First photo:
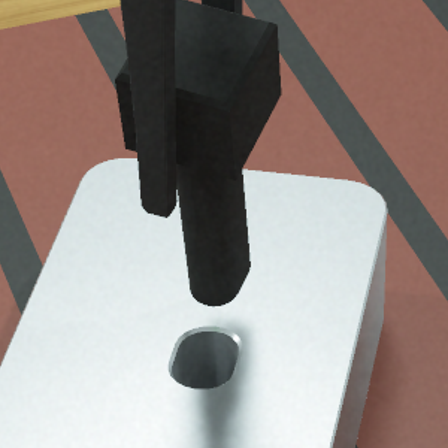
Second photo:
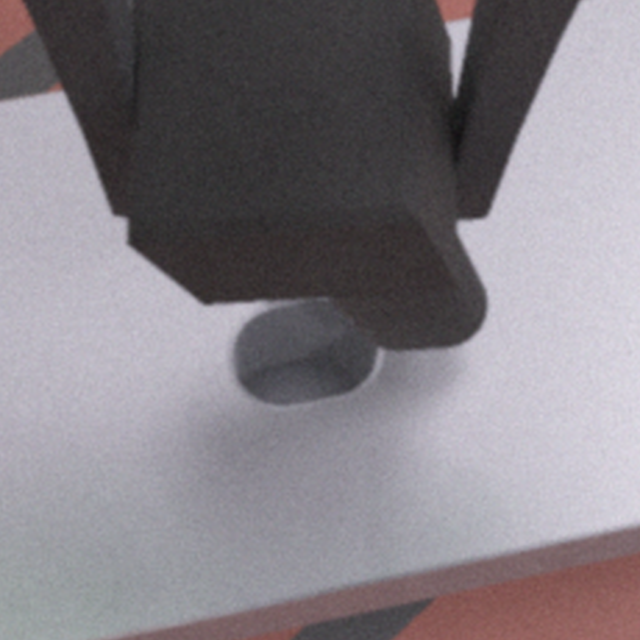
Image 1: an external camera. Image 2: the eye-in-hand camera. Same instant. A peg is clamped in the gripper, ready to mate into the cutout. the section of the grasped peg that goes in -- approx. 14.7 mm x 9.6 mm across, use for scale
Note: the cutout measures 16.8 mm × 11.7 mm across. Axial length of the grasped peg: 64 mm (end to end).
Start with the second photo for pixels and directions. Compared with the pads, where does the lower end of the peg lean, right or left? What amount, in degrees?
14 deg right
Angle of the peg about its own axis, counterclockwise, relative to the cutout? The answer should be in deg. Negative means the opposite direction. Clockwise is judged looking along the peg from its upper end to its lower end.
-12
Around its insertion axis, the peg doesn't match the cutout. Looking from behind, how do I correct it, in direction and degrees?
Counter-clockwise by 12°
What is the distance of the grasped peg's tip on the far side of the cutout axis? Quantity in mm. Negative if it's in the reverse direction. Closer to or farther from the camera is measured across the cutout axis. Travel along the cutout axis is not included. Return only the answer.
4.2
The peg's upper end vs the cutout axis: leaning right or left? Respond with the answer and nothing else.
left
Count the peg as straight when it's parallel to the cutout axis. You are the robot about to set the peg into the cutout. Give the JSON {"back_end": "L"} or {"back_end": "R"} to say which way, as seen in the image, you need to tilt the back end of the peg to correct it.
{"back_end": "R"}
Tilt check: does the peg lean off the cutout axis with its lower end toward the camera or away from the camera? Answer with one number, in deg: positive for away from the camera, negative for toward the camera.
6
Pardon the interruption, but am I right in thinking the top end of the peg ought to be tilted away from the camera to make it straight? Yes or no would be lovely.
Yes
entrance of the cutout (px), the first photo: (205, 357)
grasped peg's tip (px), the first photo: (220, 275)
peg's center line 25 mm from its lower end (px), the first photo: (211, 193)
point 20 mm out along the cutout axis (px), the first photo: (202, 274)
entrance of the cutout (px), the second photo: (305, 350)
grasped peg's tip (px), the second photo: (420, 306)
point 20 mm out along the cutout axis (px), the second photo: (308, 295)
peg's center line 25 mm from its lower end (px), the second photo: (376, 242)
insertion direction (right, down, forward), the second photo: [-0.04, 0.30, 0.95]
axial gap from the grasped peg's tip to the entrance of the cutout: 9.8 mm
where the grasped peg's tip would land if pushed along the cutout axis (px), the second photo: (413, 333)
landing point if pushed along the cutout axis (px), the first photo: (221, 315)
